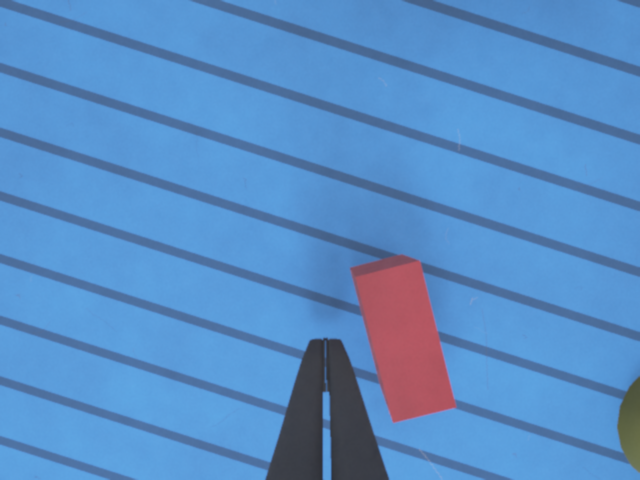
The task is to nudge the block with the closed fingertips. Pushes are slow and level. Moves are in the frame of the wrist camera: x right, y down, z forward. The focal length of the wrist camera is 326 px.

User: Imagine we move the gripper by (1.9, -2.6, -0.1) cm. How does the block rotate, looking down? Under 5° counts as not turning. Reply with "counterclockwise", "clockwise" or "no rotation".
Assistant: clockwise
